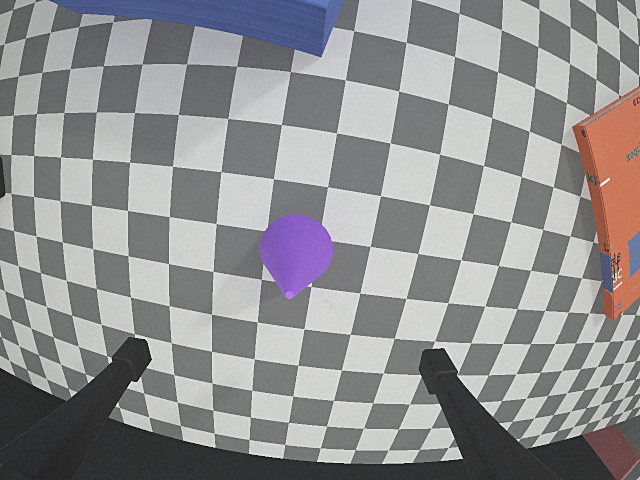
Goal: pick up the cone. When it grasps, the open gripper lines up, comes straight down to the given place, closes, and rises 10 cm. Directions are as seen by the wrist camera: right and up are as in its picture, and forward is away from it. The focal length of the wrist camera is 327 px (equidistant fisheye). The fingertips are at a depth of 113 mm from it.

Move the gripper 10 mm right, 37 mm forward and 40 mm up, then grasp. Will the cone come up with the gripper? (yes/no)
no

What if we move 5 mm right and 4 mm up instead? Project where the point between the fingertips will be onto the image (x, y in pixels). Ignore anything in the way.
(294, 351)

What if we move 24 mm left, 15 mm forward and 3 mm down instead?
(229, 352)

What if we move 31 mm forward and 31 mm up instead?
(287, 269)
